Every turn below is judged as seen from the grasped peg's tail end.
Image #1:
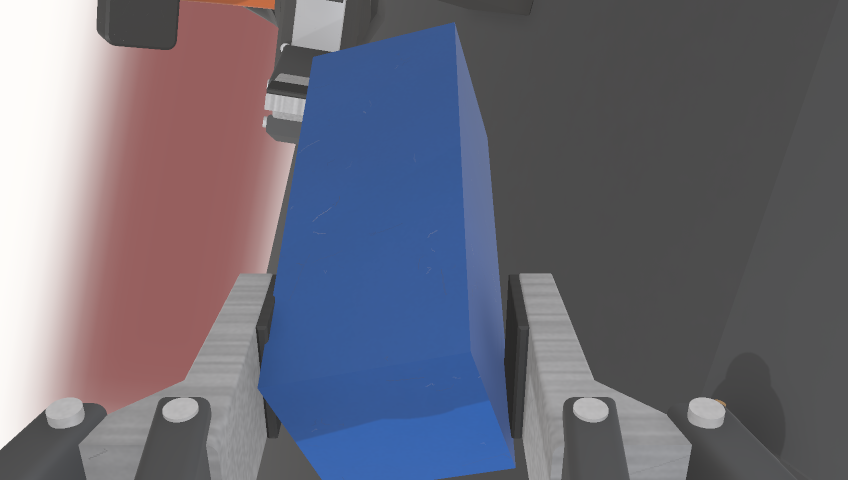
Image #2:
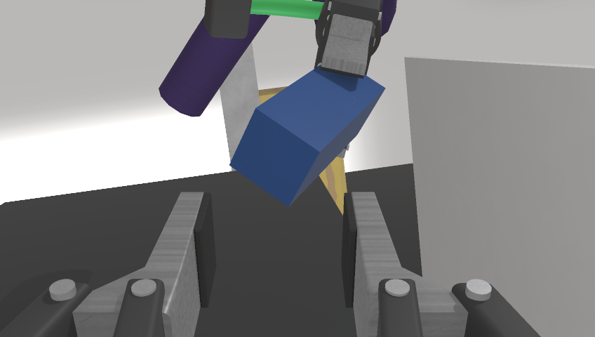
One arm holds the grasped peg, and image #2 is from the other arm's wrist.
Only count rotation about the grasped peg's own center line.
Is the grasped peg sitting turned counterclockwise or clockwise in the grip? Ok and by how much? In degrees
counterclockwise, 16 deg
